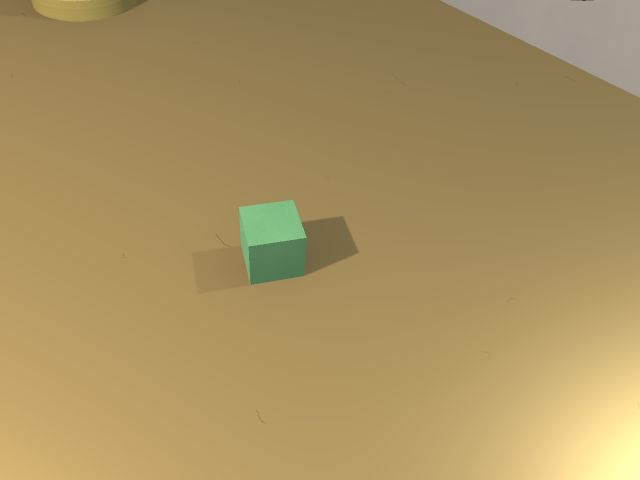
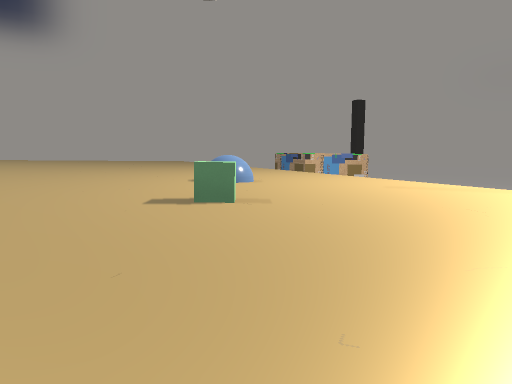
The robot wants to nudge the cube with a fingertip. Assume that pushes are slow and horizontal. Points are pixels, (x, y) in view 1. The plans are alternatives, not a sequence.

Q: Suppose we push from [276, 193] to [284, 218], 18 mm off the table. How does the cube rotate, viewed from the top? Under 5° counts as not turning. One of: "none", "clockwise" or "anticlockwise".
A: clockwise

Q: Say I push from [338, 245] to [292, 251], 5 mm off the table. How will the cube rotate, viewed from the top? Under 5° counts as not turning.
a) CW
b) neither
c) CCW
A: b
